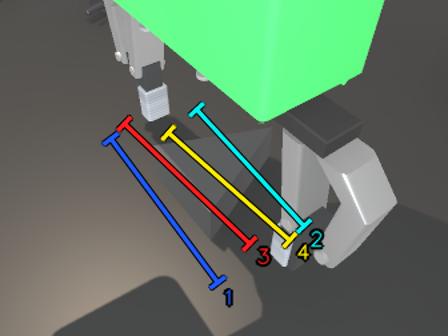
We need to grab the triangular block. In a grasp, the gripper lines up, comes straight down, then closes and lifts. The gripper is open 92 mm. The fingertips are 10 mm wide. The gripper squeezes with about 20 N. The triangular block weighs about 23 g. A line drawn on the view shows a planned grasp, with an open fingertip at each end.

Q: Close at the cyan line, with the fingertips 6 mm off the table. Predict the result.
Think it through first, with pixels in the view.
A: Open fingertips: (196, 109) and (304, 226)
Way in: clear.
The fingers overlap it by 15 mm from their tips.
Width at the pads: 17 mm
Once gripped, the pads press on it about 25° from head-on.
Weight: about 23 g
Center of mass: (212, 174), 19 mm horizontally from the middle of where it's gripped
The pads can hold that.
Answer: It's held firmly, and lifts cleanly.
